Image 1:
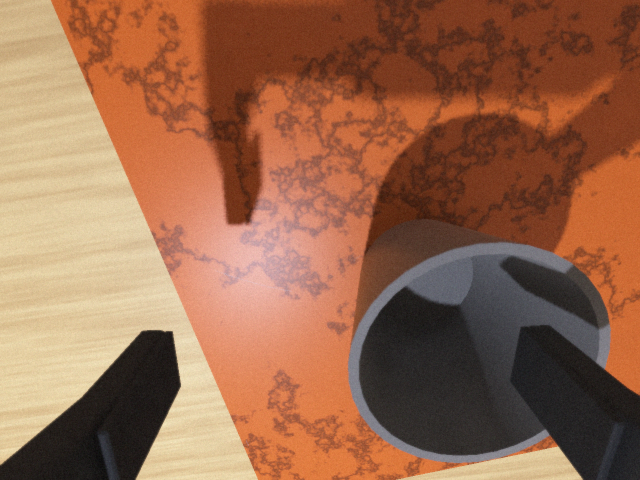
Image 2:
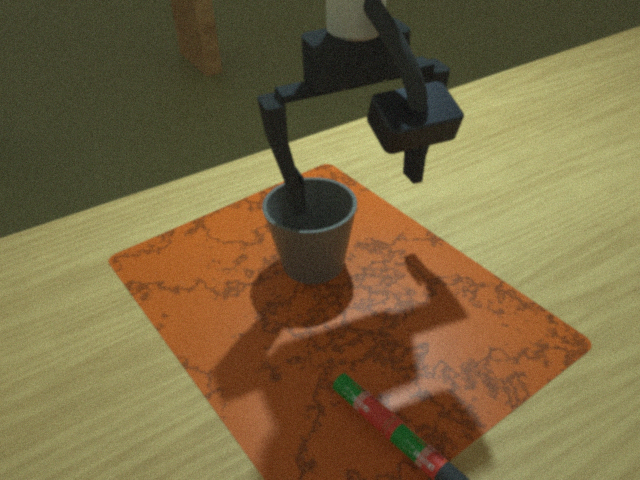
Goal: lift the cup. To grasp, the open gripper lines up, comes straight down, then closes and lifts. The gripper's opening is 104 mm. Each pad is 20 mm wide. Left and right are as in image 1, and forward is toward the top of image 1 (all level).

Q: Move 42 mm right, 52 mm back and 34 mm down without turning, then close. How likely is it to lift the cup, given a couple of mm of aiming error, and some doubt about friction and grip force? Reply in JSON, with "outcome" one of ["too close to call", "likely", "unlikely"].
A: {"outcome": "unlikely"}

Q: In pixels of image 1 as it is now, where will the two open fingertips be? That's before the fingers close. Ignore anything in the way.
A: (315, 407) and (548, 403)

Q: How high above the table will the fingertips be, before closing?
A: 40 mm

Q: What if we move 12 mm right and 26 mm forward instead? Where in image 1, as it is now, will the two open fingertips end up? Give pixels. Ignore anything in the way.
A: (208, 281) and (571, 277)

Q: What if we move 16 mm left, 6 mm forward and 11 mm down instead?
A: (139, 323) and (453, 319)

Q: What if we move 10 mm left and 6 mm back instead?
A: (147, 374) and (479, 369)
